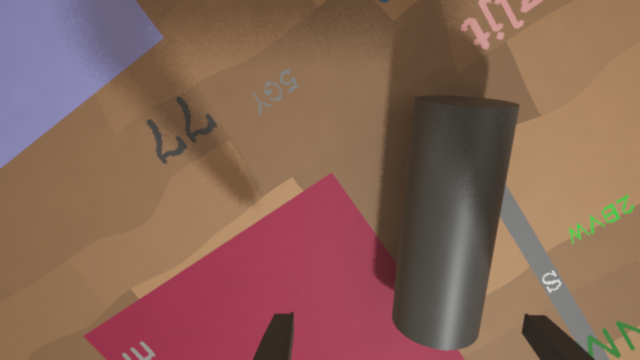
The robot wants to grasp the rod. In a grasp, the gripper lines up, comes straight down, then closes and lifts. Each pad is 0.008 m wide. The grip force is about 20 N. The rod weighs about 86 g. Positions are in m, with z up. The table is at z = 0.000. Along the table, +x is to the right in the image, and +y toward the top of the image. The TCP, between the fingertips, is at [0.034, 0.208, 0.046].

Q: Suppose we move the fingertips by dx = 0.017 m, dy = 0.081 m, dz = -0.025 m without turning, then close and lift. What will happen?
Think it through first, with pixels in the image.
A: Open fingertips: [343, 79] and [572, 79]
Their height above the table: 0.021 m
Way in: clear.
Between the pads: nothing. They close 0.003 m to the side of it.
Answer: The fingers miss it, and close on air.
